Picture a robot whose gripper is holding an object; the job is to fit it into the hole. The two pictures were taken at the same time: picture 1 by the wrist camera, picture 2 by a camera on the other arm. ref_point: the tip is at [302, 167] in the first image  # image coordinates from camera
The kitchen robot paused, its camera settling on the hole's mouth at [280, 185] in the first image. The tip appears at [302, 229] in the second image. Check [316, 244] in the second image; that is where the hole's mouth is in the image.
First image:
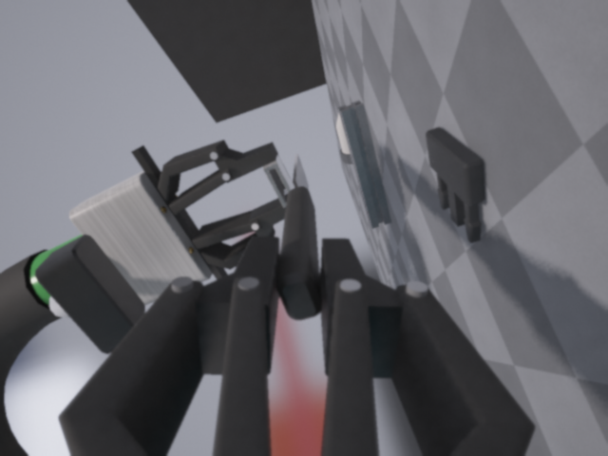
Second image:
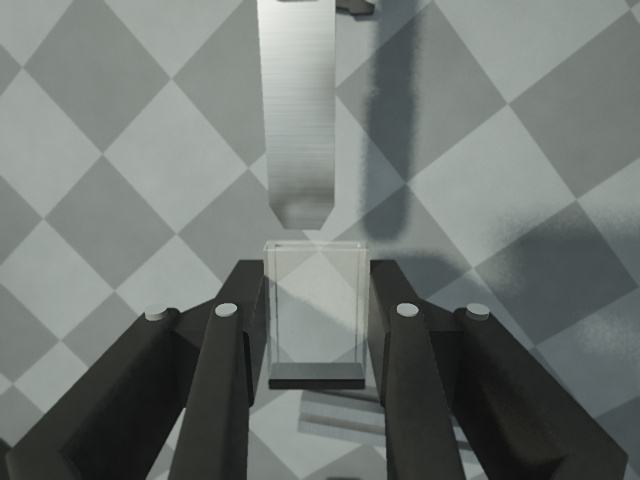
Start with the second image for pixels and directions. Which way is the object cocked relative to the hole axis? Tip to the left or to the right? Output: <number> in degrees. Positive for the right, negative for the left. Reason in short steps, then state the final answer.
Tip at [302, 229]
50 mm back along its center line: [298, 58]
If it were straight, that would be at [300, 59]
The difference has a component of 2.4 px to the left
At about 3.54 px/mm, that's 2.4 / 3.54 = 0.7 mm
Its tail end leans asin(0.7 / 50) = 1° that way, so its tip points to the right
So: 1

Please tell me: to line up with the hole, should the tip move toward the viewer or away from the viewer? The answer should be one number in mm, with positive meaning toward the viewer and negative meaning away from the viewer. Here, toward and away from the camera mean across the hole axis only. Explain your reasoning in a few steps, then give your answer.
The second image: tip at [302, 229], hole at [316, 244]
The first image: tip at [302, 167], hole at [280, 185]
Let g be the gap along the axis, d the offset away from the second image's camera, and s the offset to the right in the second image
s ≈ -4.3 mm
In the second image it looks 4.8 mm out along the axis: 0.96 g + 0.27 d + 0.01 s = 4.8
In the first image it looks 14.5 mm across the axis (right is positive): 0.92 d + 0.4 s = 14.5
Solving: g = 0.1 mm, d = 17.6 mm
So: 17.6

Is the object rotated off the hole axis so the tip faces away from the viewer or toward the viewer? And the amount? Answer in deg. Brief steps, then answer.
If it were straight, the object would be seen about 77° from end-on
It's seen about 72° from end-on
Its tail end leans 77 - 72 = 5° toward the viewer, so its tip points away from the viewer
So: 5° away

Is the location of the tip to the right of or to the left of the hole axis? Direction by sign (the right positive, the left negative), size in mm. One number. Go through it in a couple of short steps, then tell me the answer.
Tip at [302, 229], hole at [316, 244]
Gap along the axis ≈ 0.1 mm
Pushed straight in, it lands at [302, 229]
Its miss has a component of 14.3 px to the left
Scale that way ≈ 3.34 px/mm
Offset = 14.3 / 3.34 = 4.3 mm
So: -4.3

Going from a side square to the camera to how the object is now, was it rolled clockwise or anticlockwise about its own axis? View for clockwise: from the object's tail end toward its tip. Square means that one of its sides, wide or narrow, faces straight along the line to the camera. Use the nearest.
Clockwise

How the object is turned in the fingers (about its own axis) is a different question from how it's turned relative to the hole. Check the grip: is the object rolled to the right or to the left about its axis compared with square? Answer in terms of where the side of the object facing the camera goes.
Right

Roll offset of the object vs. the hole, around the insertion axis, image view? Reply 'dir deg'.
cw 7
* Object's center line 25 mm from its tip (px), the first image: [301, 178]
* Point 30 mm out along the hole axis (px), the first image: [281, 200]
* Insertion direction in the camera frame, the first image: [-0.07, -0.38, 0.92]
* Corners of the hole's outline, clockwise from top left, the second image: [275, 242], [358, 242], [359, 246], [274, 246]
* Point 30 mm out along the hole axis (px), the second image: [316, 132]
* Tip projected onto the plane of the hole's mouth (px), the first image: [302, 167]
